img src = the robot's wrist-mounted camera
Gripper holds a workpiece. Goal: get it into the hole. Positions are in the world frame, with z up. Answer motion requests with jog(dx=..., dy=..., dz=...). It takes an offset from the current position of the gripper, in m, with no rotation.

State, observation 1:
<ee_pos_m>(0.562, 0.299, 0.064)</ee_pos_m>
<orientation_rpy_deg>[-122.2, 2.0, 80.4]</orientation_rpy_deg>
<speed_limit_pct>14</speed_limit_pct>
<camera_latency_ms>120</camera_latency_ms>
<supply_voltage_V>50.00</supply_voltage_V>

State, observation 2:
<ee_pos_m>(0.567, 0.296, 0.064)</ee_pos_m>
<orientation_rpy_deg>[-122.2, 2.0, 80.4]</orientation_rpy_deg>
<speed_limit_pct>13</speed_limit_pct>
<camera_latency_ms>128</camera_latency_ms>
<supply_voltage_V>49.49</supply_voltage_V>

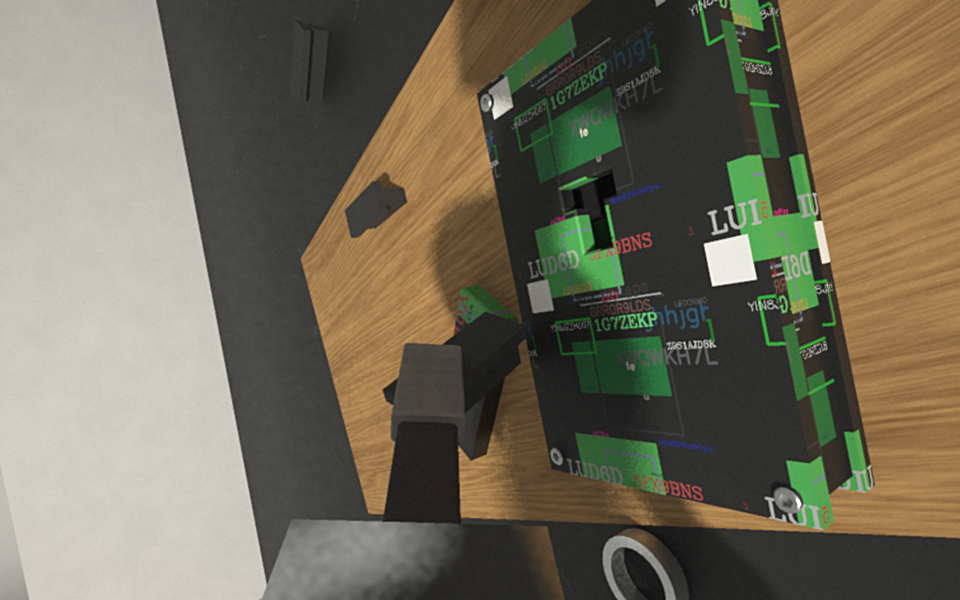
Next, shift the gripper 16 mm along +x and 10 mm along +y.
jog(dx=0.016, dy=0.010, dz=0.000)
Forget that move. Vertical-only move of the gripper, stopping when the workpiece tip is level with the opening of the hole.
jog(dx=0.000, dy=0.000, dz=-0.005)
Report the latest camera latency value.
128 ms
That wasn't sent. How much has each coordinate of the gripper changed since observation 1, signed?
(0.005, -0.003, 0.000)
